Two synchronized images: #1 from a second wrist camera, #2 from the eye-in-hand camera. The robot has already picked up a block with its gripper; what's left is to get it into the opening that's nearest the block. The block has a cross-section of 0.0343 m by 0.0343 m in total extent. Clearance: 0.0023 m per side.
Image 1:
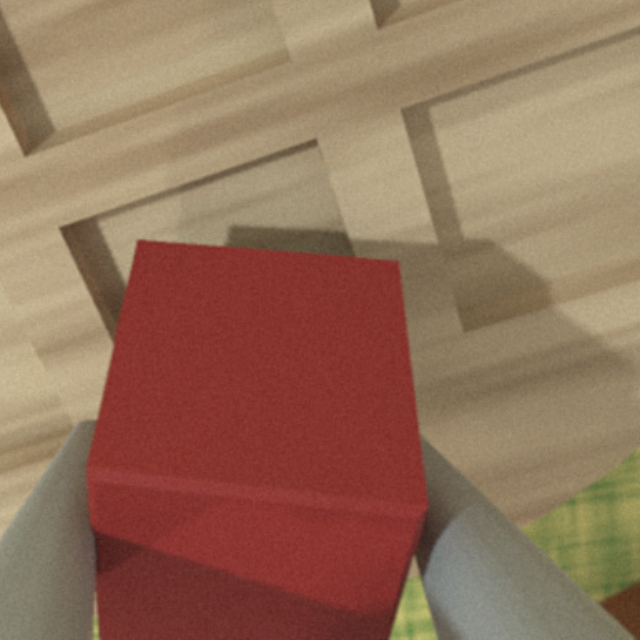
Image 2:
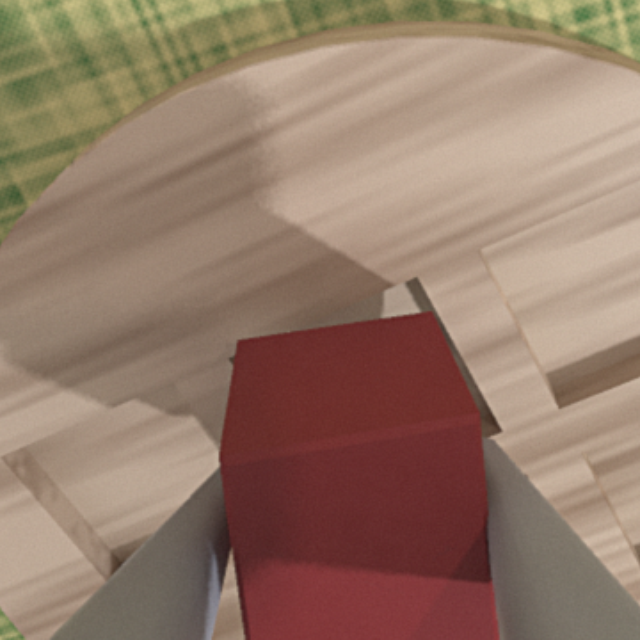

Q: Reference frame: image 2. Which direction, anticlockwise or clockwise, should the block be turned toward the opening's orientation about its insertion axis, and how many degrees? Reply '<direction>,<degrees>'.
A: anticlockwise,21

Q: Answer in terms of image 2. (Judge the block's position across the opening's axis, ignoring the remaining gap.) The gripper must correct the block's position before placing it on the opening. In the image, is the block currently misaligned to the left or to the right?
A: To the left

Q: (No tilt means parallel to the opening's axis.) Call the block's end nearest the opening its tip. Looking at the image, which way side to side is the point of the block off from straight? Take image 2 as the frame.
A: Left

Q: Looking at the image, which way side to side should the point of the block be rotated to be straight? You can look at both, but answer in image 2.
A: Right

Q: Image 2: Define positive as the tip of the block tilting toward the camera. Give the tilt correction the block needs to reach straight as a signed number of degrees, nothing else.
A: 13

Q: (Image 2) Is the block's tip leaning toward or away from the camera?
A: It's leaning away from the camera.

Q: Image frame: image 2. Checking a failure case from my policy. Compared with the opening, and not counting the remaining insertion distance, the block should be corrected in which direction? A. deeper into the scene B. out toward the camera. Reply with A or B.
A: A
